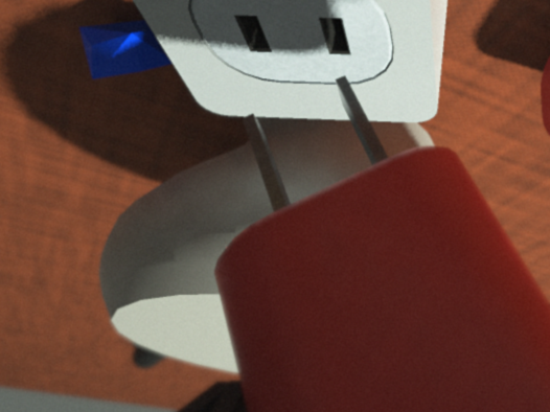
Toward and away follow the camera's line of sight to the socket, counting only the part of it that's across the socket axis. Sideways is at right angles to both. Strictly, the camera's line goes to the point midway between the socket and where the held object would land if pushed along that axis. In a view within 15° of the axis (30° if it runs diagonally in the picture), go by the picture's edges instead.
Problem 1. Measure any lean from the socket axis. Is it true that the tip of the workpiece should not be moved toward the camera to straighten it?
No

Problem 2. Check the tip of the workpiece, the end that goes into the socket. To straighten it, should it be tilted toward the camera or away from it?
Toward the camera

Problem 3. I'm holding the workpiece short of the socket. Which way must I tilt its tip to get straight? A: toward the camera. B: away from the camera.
A

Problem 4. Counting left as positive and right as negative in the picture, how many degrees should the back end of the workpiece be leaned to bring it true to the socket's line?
29°

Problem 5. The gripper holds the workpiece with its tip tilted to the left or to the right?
The tip is tilted to the left.

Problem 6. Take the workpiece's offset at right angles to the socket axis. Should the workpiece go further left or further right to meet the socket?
left

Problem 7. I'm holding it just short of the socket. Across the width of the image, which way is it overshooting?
To the right.
